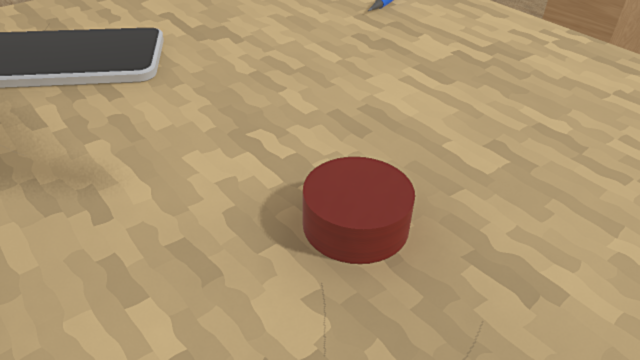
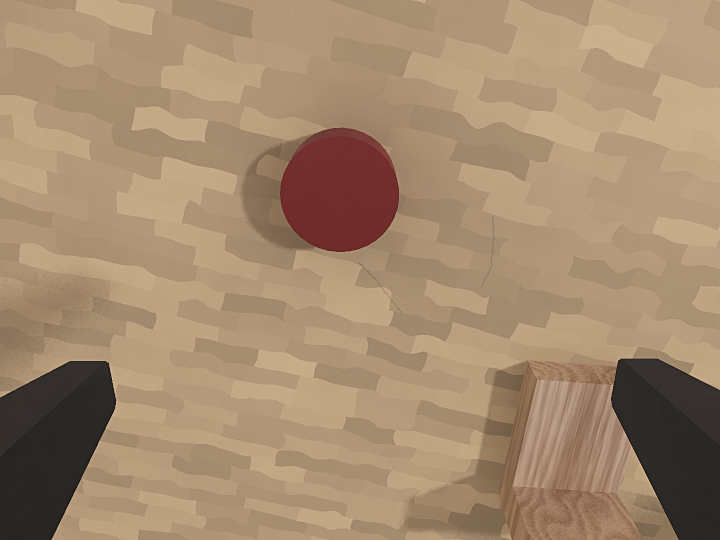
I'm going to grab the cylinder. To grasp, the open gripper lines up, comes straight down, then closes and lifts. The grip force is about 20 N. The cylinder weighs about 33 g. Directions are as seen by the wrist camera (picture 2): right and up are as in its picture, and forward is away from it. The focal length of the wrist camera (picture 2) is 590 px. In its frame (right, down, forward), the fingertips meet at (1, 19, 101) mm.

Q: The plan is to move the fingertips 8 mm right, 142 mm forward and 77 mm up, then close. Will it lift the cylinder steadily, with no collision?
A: No

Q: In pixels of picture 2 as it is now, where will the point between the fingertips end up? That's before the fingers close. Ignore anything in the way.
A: (379, 128)

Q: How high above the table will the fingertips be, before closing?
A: 5 mm
